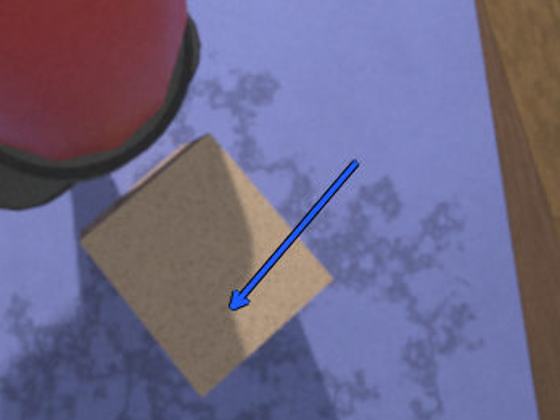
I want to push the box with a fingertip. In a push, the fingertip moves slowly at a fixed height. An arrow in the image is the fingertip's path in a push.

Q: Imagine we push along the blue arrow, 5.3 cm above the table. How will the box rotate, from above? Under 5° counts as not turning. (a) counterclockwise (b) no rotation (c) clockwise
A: c
